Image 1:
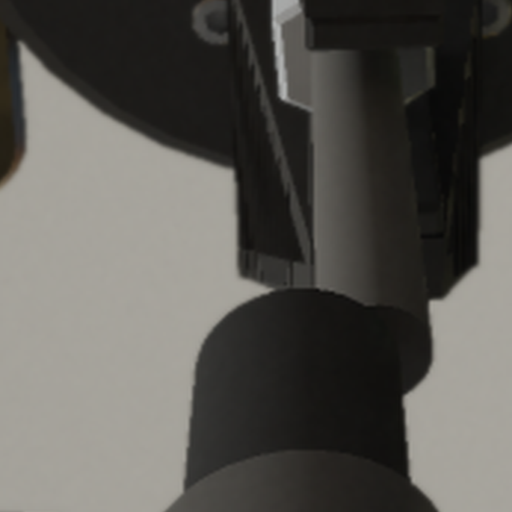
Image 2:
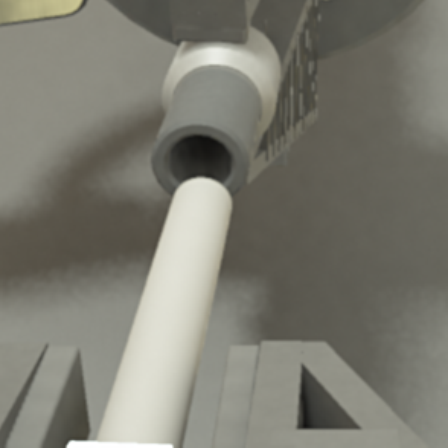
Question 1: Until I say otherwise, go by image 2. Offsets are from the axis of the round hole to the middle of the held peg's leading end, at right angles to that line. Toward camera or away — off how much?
3.4 mm away from the camera.
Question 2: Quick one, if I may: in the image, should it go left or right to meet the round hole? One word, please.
left
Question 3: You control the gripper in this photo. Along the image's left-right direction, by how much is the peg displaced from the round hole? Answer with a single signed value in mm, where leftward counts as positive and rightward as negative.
-1.2 mm
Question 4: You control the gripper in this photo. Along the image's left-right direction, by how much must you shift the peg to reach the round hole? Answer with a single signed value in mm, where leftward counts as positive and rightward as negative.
+1.2 mm
